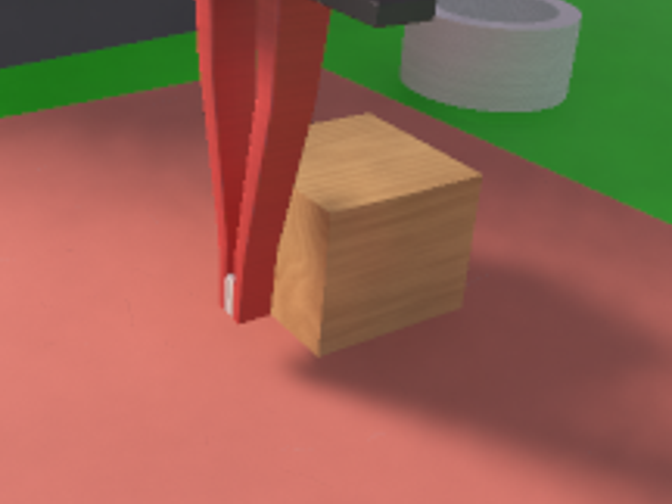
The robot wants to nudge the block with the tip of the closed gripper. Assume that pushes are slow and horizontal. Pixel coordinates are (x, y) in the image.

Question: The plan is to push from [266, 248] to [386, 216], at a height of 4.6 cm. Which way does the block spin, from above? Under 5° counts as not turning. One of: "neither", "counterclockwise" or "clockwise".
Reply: counterclockwise
